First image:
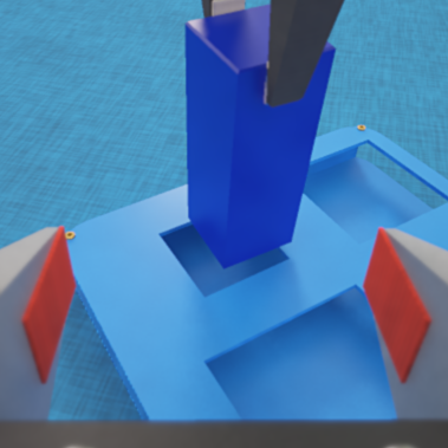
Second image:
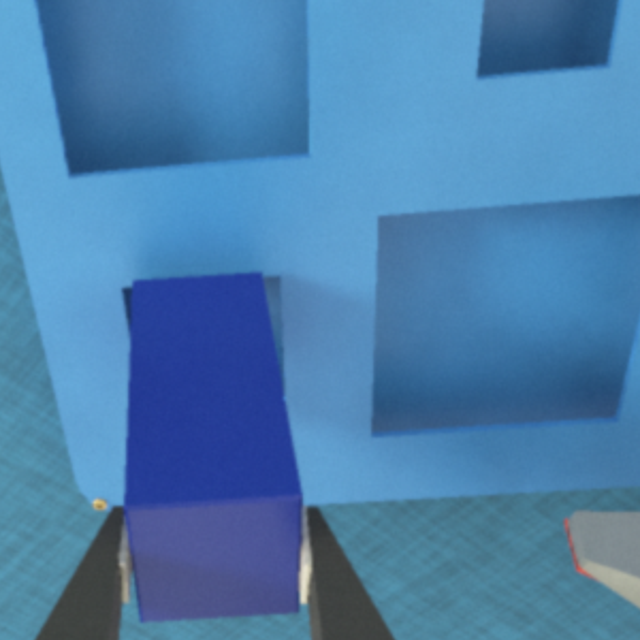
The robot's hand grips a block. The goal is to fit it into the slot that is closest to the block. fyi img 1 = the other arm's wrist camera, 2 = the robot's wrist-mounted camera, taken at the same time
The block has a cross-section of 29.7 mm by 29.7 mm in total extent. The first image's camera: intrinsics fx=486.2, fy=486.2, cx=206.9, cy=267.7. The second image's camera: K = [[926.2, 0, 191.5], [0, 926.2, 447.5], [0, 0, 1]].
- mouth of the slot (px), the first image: (222, 245)
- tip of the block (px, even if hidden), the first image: (238, 230)
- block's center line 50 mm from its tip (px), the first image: (249, 119)
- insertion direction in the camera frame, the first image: [0.01, 0.66, 0.75]
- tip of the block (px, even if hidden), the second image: (200, 329)
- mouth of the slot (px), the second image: (207, 348)
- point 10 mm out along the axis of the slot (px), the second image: (206, 371)
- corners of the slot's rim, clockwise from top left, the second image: (121, 287), (280, 275), (285, 403), (142, 413)
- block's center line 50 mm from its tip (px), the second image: (209, 465)
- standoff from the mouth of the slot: 3.6 mm
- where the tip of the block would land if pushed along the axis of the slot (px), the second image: (200, 321)
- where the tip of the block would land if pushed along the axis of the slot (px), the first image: (238, 237)

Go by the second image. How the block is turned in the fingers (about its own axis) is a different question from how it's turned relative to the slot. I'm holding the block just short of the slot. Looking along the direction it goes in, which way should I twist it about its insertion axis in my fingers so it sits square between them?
Clockwise

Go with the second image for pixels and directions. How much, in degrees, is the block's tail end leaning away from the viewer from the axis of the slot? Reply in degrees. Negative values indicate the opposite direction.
-0.3

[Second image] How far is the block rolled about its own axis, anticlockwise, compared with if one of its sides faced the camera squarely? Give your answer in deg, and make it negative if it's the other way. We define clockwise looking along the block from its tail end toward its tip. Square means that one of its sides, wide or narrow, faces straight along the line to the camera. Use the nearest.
-0.6

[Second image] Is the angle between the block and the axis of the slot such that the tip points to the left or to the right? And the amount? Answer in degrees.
left, 3.0 deg

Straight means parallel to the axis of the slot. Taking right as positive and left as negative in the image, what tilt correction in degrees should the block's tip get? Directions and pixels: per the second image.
3.0°

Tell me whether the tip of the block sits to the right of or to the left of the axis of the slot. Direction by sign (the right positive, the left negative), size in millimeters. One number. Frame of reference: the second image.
-1.8

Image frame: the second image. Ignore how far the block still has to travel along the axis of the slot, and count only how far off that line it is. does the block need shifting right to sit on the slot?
yes

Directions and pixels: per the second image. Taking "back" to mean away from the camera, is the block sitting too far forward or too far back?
too far forward

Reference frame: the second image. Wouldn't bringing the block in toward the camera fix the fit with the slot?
No

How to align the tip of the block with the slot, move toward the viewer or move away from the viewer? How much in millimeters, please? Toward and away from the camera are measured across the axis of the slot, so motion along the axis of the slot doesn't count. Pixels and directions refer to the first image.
toward, 5.1 mm

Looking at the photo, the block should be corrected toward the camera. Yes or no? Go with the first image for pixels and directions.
Yes
